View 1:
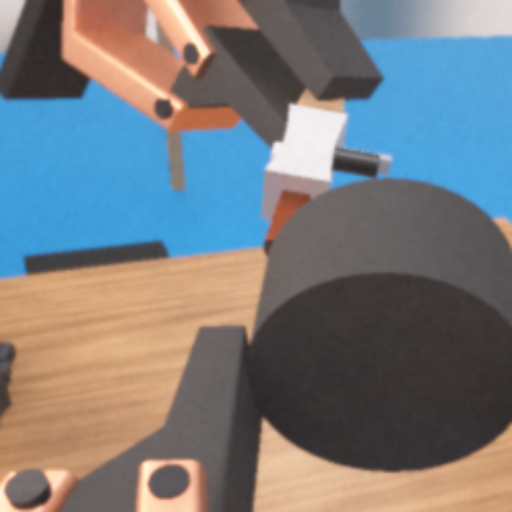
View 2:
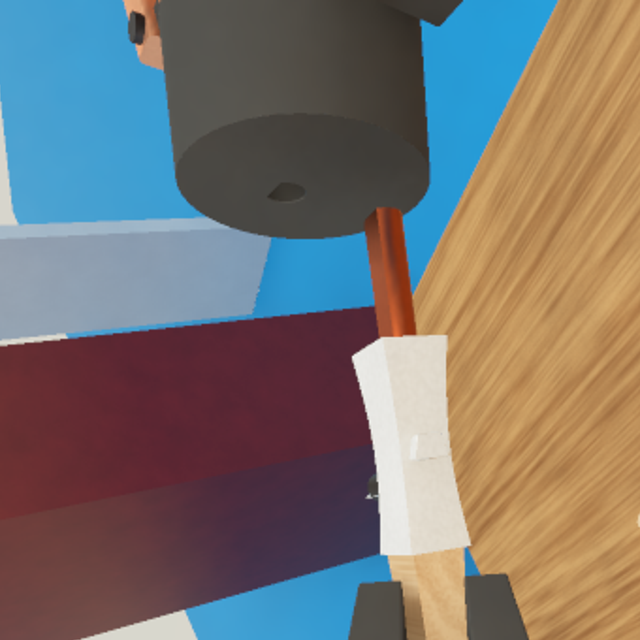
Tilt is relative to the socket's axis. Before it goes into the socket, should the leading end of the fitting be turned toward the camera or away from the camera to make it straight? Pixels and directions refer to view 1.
away
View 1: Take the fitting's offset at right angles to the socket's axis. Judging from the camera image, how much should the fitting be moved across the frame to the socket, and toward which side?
21 mm toward the right
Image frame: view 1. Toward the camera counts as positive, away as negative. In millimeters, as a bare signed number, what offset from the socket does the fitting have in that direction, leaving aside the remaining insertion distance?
-6
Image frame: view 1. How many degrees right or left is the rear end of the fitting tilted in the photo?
3° right.
